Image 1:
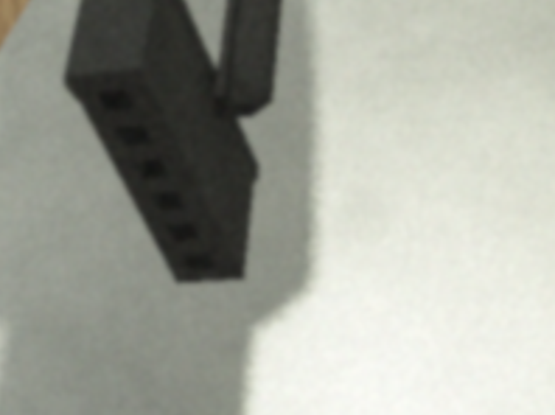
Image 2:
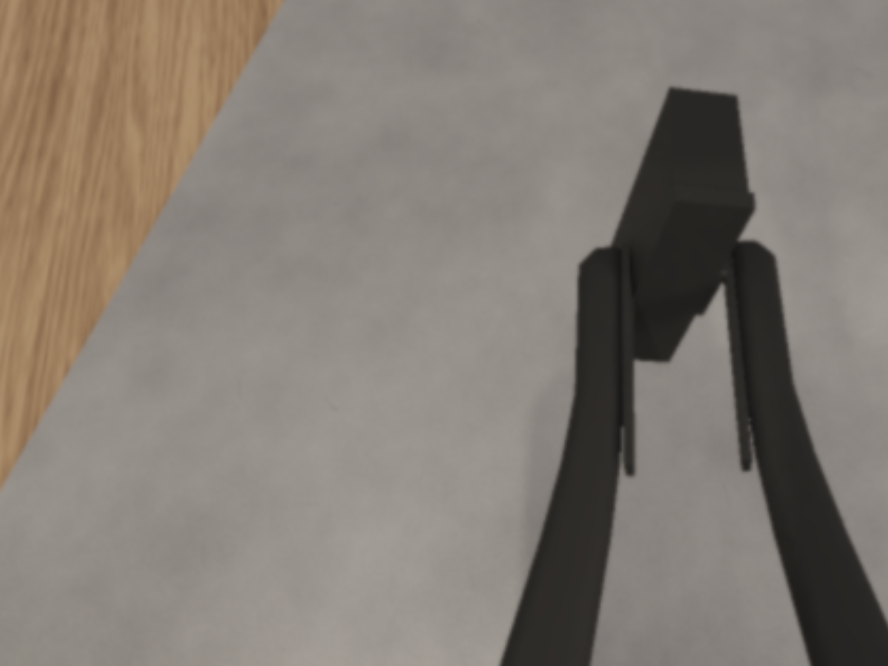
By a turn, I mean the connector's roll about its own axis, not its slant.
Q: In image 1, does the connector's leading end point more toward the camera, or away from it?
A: toward
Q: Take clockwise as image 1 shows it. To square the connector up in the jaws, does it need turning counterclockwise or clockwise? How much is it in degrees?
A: 15.4 deg clockwise
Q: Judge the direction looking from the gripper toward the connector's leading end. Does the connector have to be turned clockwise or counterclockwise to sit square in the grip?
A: counterclockwise
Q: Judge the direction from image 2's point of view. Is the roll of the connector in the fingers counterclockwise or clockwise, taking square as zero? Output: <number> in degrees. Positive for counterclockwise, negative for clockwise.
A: -15.4
